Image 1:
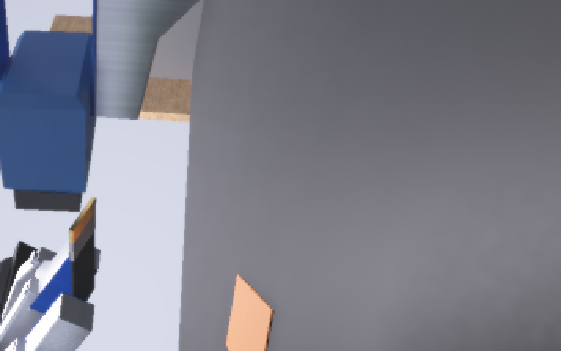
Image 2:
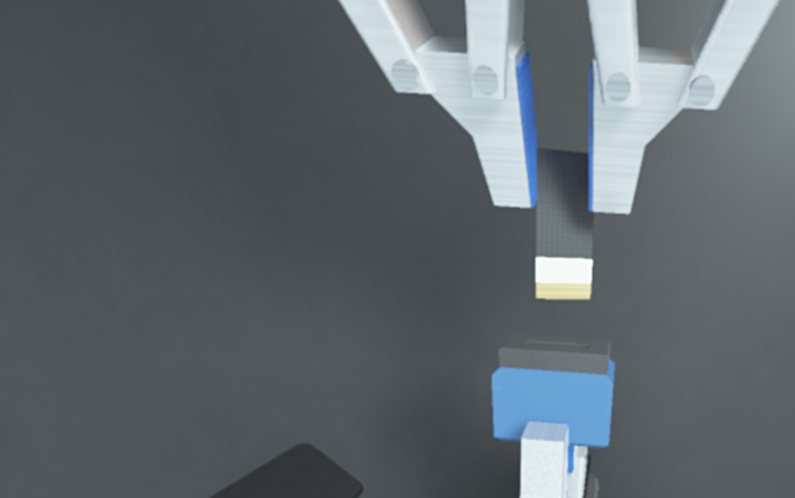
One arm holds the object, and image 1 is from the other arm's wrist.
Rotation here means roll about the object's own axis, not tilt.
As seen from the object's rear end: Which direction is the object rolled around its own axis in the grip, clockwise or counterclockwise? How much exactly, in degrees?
counterclockwise, 19 degrees

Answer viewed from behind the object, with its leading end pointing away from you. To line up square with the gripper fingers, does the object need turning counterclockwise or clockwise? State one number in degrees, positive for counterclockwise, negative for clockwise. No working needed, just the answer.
-19

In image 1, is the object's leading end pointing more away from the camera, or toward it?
toward

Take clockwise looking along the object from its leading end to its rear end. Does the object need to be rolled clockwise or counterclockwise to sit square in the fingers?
counterclockwise
